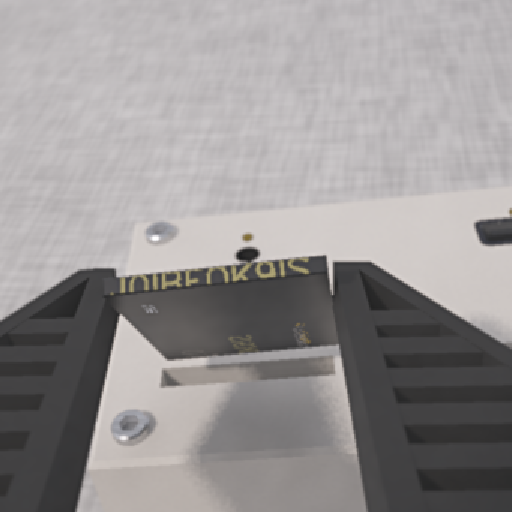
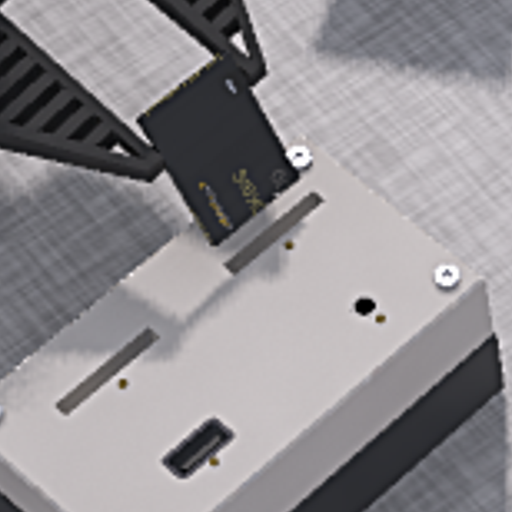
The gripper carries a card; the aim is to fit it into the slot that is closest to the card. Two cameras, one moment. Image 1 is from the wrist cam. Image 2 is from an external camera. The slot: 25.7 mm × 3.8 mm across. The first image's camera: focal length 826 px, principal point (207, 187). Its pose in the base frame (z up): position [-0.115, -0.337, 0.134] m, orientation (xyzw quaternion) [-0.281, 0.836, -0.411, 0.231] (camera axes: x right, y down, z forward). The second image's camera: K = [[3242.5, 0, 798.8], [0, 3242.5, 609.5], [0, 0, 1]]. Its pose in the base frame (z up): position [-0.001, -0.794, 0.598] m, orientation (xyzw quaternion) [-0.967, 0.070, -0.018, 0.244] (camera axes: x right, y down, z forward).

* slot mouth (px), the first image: (246, 371)
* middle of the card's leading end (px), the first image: (251, 346)
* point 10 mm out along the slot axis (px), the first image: (237, 322)
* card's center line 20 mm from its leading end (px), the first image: (230, 306)
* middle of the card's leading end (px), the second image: (256, 212)
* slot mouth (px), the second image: (274, 232)
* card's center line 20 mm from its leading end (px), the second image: (210, 133)
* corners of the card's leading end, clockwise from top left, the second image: (210, 246), (296, 176), (302, 178), (215, 247)
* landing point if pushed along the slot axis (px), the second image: (261, 232)
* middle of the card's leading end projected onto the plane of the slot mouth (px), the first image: (257, 381)
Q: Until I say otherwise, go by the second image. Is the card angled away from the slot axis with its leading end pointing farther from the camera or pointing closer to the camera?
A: closer
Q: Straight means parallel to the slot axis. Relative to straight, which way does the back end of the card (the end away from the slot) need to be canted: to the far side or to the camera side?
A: Camera side
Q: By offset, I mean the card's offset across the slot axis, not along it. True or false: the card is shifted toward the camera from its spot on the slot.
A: False
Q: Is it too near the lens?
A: No
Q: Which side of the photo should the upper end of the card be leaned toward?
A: The right.
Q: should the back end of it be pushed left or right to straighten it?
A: right
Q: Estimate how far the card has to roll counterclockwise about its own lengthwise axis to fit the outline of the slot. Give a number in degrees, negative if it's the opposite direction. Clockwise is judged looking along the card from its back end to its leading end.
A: 0
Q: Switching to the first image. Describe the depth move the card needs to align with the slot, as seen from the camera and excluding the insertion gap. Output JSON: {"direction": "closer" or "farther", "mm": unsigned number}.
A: {"direction": "farther", "mm": 2.2}
